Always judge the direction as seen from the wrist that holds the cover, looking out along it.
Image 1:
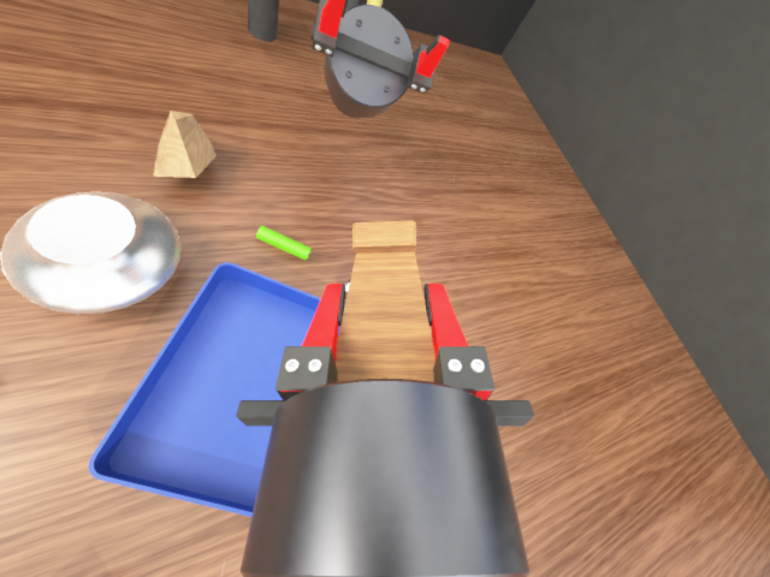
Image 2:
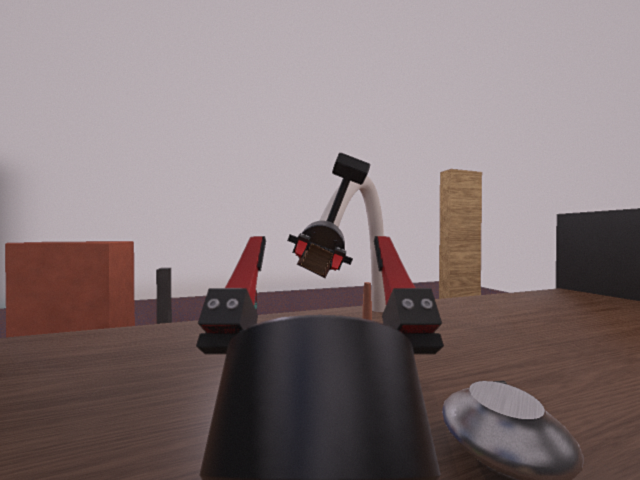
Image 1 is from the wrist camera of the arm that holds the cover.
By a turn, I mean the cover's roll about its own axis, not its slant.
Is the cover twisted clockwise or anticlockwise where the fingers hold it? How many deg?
5.1 deg anticlockwise
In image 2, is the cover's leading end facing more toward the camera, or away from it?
Toward
